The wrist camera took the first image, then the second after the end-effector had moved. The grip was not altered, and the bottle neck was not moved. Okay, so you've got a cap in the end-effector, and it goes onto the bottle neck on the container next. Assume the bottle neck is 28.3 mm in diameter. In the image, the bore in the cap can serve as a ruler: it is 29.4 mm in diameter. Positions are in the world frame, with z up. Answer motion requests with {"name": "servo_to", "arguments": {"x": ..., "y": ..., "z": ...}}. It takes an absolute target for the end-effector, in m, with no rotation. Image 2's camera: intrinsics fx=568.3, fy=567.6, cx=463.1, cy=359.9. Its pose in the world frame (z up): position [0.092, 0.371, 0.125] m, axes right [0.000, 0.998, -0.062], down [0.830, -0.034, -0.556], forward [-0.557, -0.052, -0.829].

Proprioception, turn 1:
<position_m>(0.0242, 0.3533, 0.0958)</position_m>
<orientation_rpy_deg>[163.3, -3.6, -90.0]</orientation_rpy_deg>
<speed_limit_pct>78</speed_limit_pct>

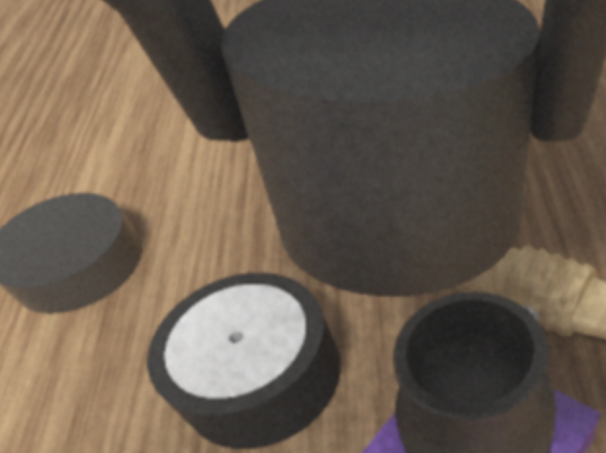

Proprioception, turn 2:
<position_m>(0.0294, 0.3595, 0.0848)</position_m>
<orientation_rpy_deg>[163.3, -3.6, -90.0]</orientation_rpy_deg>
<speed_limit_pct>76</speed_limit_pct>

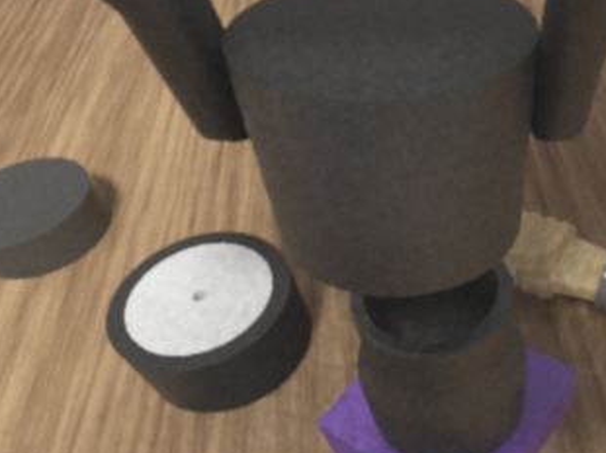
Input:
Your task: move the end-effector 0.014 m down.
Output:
{"name": "servo_to", "arguments": {"x": 0.0294, "y": 0.3595, "z": 0.0708}}
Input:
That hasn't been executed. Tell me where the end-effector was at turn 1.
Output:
(0.0242, 0.3533, 0.0958)
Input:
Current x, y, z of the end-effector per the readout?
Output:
(0.0294, 0.3595, 0.0848)
